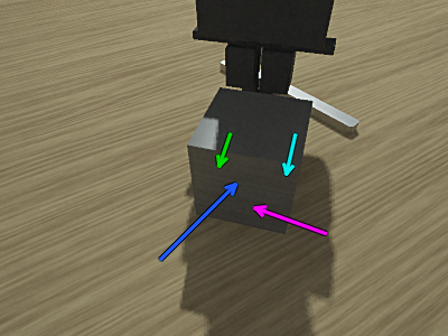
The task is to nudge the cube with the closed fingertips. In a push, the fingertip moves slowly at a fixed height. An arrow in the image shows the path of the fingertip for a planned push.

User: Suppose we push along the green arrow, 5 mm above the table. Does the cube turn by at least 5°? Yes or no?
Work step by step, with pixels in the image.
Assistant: The push goes from (230, 134) to (219, 165).
In the image, it goes mostly down.
The center of mass is at (252, 159). Projected to the push's height, it's at (250, 185).
The push's line passes left of the center of mass.
Pushing down, left of the center of mass, turns it counterclockwise.
Answer: Yes
